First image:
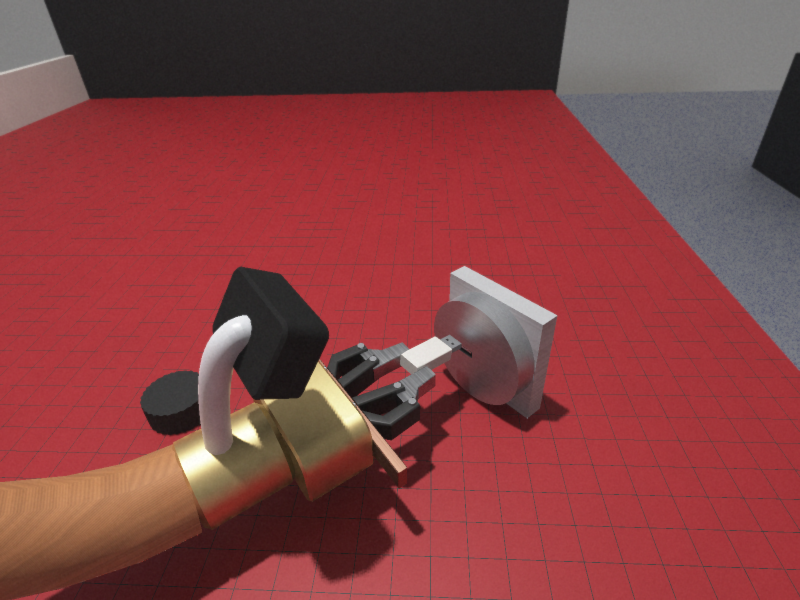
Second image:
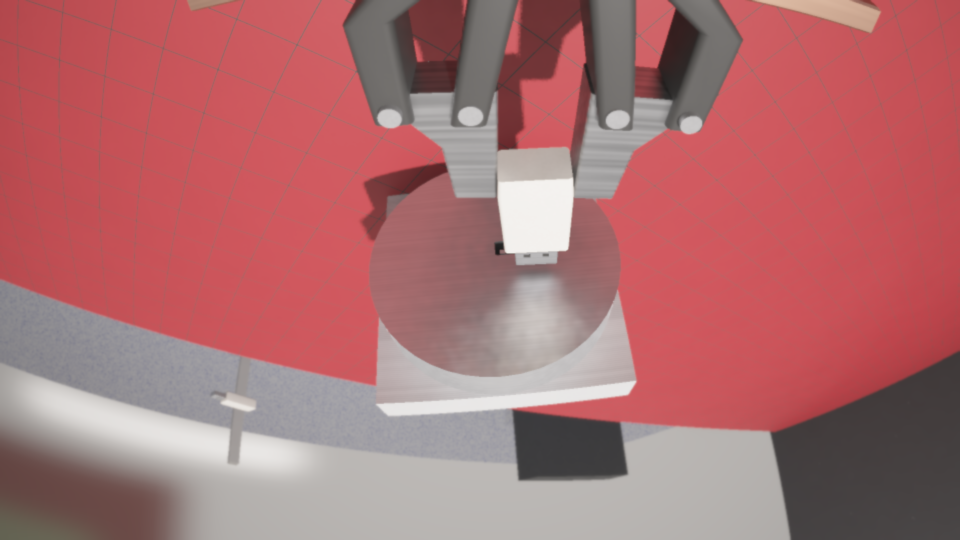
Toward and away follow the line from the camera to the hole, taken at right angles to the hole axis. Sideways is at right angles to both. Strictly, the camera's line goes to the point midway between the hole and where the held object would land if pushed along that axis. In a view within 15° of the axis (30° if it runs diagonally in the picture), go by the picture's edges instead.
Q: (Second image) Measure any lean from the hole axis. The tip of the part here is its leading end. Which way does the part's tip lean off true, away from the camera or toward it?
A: Away
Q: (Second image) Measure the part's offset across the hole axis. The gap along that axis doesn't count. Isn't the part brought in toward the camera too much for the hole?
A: Yes
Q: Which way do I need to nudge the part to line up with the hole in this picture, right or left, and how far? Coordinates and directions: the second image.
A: Left, 6 mm
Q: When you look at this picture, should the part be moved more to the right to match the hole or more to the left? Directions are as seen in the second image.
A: left
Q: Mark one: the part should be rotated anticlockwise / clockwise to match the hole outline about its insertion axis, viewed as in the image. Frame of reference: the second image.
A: anticlockwise
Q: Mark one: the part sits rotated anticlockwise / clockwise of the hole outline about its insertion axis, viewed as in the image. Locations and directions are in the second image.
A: clockwise
